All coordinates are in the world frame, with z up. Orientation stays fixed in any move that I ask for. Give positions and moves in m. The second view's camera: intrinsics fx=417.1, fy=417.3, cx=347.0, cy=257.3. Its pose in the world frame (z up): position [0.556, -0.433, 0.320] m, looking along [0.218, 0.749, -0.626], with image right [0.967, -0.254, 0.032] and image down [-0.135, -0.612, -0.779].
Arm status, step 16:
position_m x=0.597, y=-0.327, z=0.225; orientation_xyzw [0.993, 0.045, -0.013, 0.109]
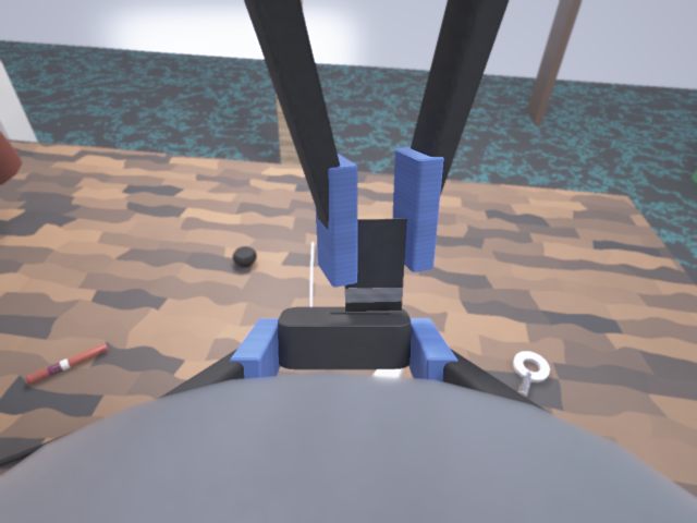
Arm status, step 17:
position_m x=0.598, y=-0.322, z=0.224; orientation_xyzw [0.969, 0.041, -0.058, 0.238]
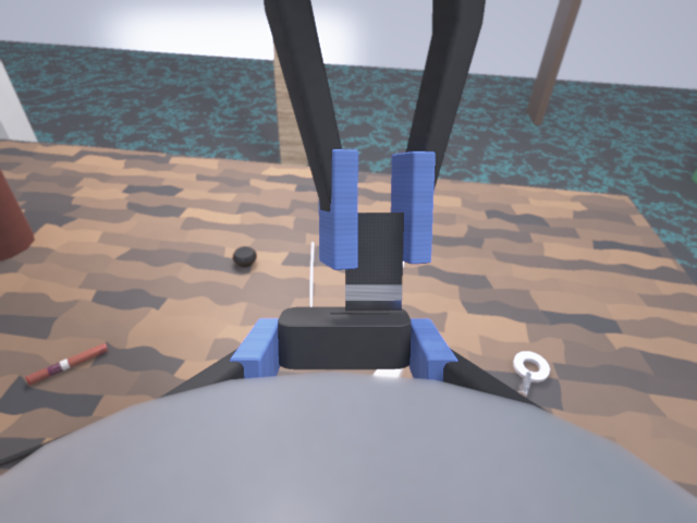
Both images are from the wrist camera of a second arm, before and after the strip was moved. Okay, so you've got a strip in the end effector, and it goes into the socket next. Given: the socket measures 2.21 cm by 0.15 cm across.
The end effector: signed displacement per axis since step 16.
x=0.001, y=0.005, z=-0.001
